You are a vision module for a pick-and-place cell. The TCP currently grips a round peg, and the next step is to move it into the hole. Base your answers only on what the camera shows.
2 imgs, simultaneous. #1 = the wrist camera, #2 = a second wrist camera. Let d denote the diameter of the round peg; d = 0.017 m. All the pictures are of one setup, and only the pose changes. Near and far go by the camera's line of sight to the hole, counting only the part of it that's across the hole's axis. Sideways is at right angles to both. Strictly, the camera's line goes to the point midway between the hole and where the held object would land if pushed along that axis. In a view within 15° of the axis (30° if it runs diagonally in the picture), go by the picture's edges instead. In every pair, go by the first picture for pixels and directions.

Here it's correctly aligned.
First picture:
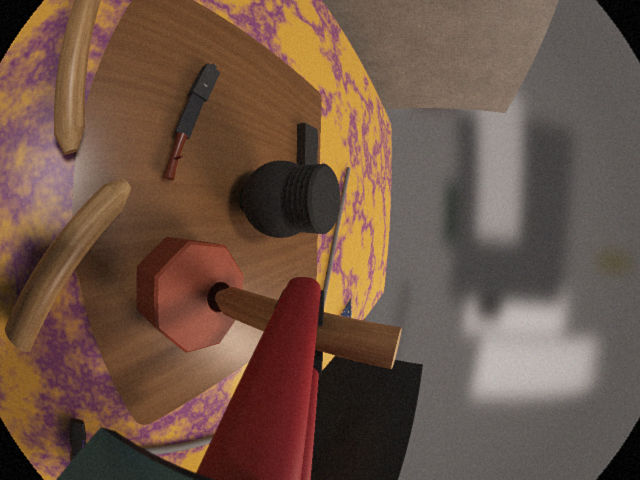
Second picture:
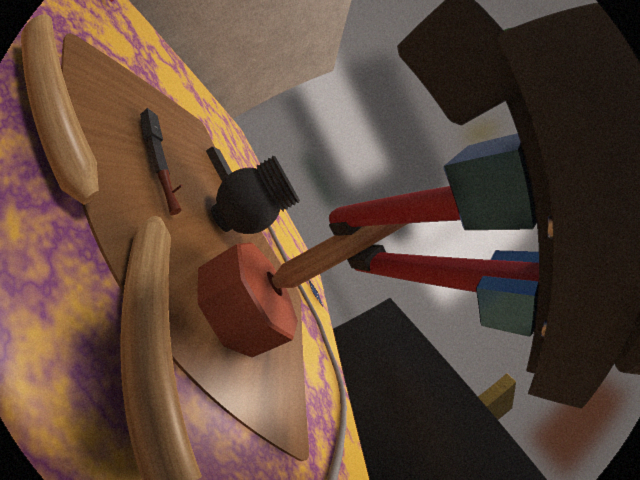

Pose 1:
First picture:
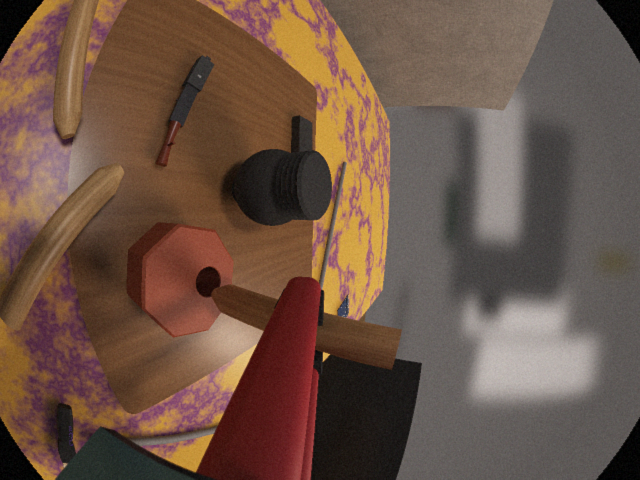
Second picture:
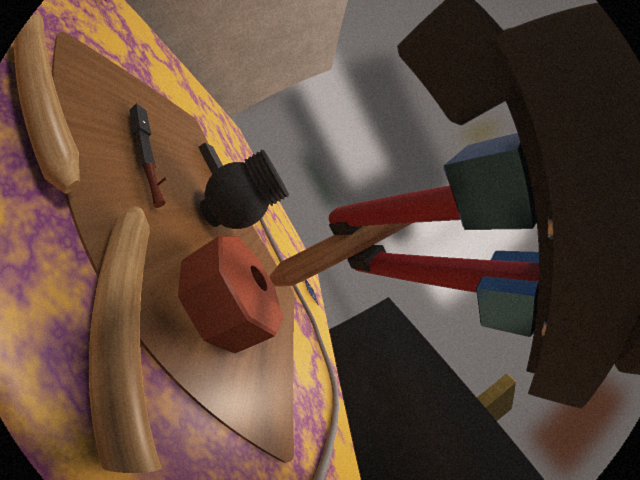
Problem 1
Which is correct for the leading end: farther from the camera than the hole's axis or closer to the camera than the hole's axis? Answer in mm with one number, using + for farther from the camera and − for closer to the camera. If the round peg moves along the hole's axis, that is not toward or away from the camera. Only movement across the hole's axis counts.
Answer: 3.4
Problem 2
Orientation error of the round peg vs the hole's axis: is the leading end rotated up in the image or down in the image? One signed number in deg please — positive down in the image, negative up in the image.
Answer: -1
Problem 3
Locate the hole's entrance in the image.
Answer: x=208, y=282
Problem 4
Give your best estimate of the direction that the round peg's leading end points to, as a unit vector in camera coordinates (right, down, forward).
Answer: [-0.91, -0.13, 0.39]

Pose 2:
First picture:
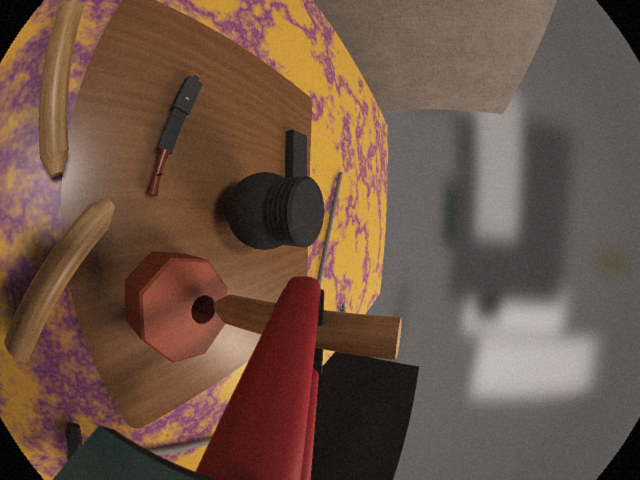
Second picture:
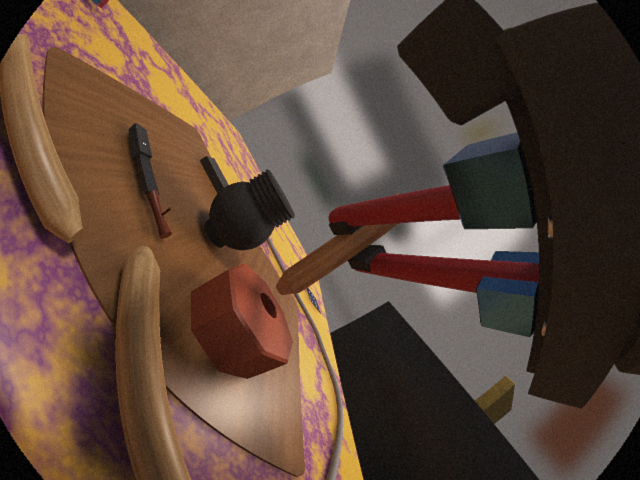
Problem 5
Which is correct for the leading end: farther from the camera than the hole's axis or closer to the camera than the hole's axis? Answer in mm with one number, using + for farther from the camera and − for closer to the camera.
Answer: 1.2
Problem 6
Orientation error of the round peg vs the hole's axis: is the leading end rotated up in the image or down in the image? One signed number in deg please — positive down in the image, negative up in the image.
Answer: 5
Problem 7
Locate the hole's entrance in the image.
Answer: x=203, y=309
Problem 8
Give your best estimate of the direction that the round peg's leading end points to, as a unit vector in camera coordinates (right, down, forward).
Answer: [-0.91, 0.01, 0.42]

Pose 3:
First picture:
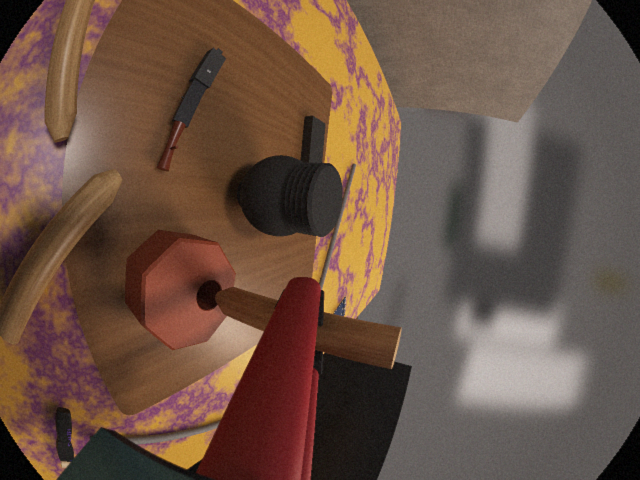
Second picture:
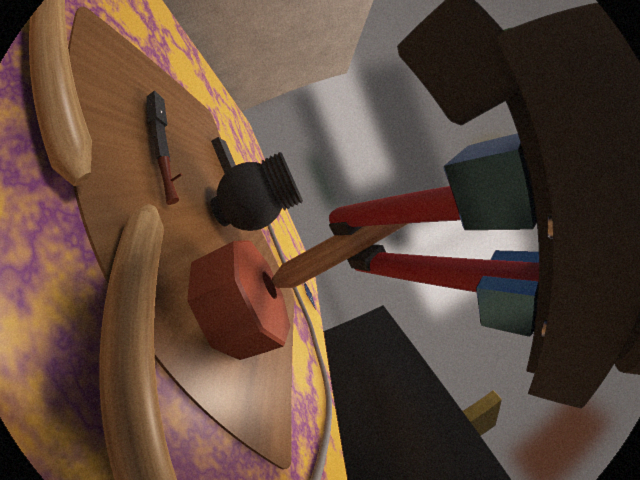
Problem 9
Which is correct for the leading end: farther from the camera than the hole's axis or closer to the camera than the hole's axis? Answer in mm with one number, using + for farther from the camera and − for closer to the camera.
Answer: 6.4
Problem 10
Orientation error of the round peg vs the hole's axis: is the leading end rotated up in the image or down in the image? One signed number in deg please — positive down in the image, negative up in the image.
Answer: 4
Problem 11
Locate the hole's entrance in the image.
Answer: x=209, y=295
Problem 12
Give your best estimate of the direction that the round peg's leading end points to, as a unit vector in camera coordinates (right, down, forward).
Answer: [-0.89, -0.08, 0.45]

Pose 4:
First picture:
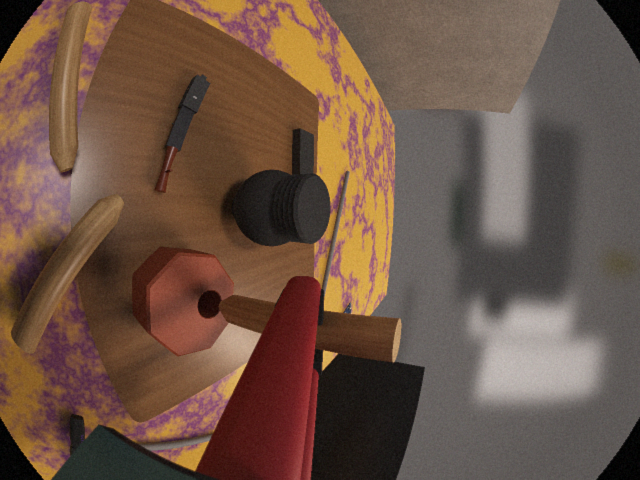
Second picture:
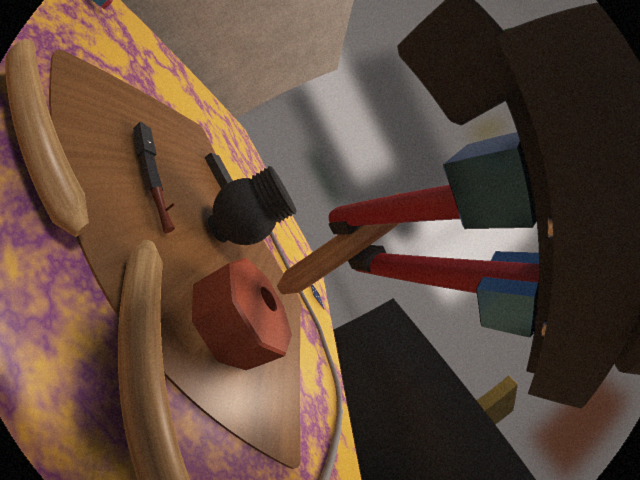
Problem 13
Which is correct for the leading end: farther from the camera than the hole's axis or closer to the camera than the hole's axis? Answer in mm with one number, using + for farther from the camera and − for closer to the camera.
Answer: 3.0
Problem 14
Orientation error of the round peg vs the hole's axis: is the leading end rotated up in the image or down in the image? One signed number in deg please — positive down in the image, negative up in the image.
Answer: 5
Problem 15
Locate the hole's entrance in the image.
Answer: x=210, y=304
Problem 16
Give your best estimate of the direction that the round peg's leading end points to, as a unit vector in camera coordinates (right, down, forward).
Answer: [-0.87, 0.02, 0.48]
